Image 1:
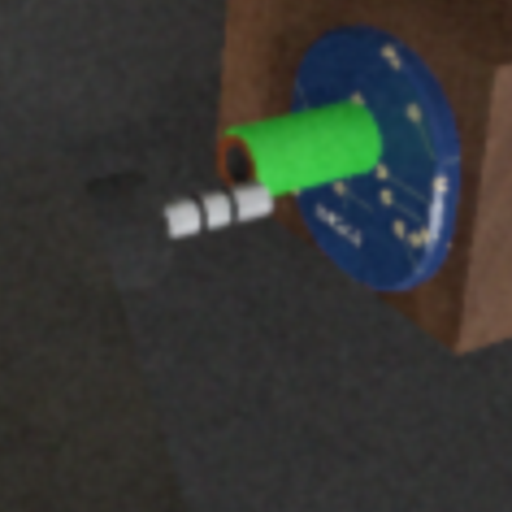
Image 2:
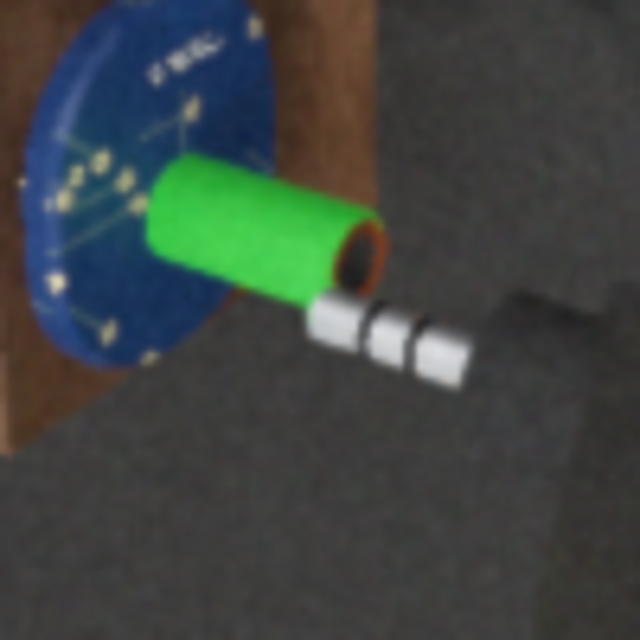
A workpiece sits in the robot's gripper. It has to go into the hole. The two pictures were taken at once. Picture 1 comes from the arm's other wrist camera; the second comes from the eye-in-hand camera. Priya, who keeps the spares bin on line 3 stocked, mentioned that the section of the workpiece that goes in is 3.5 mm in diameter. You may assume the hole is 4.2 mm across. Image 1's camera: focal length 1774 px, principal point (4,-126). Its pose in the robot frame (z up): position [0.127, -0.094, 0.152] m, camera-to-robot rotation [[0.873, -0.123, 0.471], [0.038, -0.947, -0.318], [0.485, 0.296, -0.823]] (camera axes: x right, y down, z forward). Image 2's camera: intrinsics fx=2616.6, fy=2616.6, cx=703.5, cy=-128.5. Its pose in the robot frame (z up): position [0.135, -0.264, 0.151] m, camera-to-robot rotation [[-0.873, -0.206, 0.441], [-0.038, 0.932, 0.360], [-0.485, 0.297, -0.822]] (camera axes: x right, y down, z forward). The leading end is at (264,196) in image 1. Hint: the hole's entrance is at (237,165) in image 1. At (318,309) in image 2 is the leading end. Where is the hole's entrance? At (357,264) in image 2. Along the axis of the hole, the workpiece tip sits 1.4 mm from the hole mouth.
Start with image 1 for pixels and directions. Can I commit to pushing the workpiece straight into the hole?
Not yet. Shift the workpiece 4 mm toward the top of the picture and 5 mm to the far side. Then slide it straight in.
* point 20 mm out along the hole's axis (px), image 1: (64,208)
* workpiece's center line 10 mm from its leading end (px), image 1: (177,217)
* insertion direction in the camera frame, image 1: [0.87, -0.12, 0.47]
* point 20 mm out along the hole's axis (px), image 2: (615,350)
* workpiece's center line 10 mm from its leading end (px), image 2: (448,354)
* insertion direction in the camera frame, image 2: [-0.87, -0.21, 0.44]
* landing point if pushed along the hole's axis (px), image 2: (301,303)
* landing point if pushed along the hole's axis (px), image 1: (275,193)

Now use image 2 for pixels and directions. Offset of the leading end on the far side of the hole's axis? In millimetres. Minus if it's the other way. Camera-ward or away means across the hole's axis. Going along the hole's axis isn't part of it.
-5
